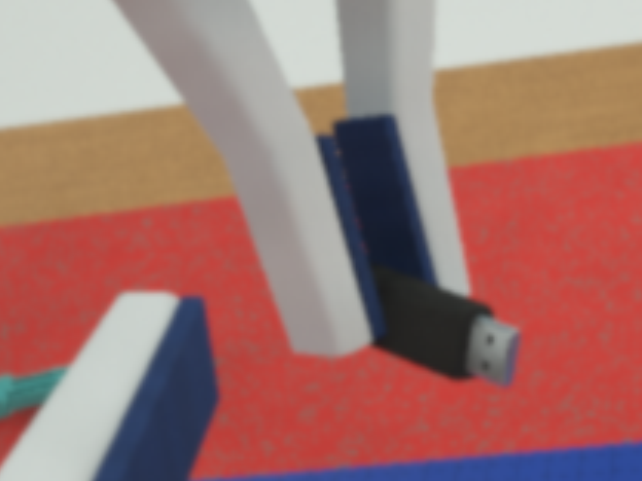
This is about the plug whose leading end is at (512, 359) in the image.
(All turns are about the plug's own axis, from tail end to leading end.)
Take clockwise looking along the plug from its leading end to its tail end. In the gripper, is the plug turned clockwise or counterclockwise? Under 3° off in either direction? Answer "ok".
clockwise

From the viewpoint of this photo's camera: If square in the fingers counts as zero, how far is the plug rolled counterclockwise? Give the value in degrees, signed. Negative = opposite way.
-17

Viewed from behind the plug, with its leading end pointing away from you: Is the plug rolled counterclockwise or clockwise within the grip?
counterclockwise

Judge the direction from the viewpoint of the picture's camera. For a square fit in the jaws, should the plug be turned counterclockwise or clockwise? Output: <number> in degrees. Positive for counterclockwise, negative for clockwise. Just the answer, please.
17
